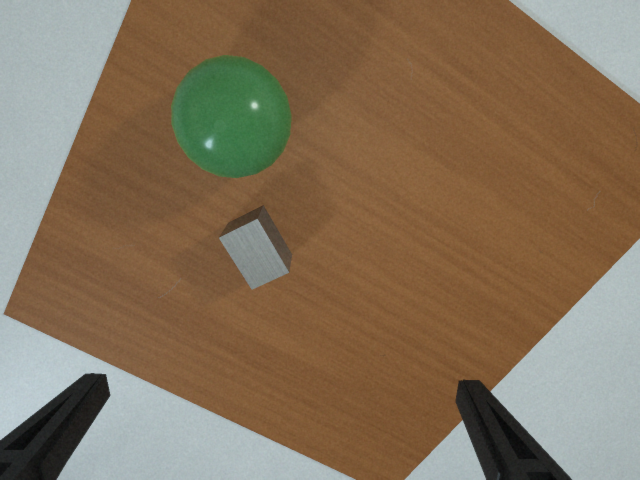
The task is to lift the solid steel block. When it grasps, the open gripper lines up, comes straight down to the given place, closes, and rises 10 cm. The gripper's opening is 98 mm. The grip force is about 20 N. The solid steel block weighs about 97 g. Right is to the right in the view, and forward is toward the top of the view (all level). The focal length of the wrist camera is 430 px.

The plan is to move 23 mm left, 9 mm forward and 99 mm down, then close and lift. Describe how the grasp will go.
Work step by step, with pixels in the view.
Open fingertips: (152, 232) and (353, 235)
Their height above the table: 5 mm
Way in: clear.
The fingers overlap it by 16 mm from their tips.
Width at the pads: 26 mm
Once gripped, the pads press on it about 10° from head-on.
Weight: about 97 g
Center of mass: (257, 246), 5 mm horizontally from the middle of where it's gripped
The pads can hold that.
Answer: It's held firmly, and lifts cleanly.

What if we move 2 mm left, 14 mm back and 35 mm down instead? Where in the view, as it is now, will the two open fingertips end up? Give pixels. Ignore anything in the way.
(154, 351) and (420, 356)

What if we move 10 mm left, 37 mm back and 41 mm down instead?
(148, 388) and (391, 393)

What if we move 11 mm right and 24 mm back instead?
(158, 448) and (482, 454)
